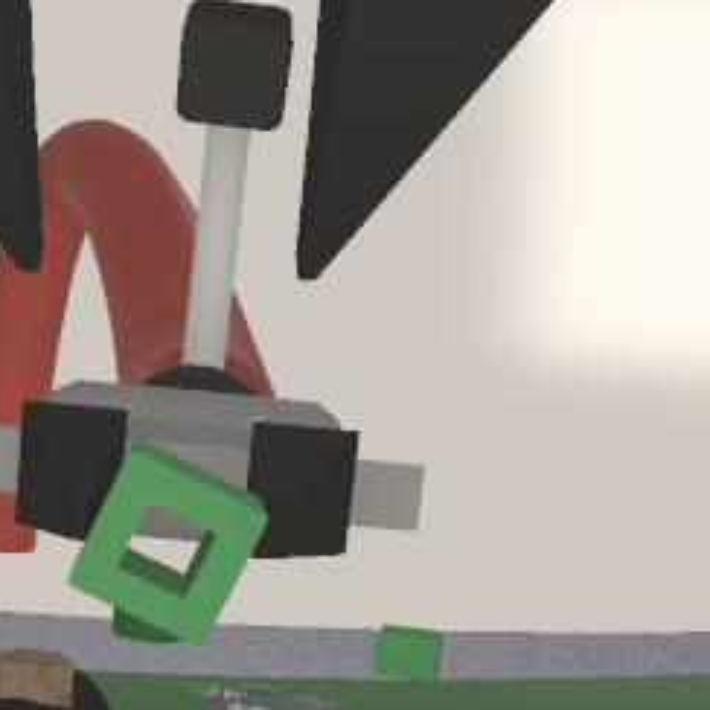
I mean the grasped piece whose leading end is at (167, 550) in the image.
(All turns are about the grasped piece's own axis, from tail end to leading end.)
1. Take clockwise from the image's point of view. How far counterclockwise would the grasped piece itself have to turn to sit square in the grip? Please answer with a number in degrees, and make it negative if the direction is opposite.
21
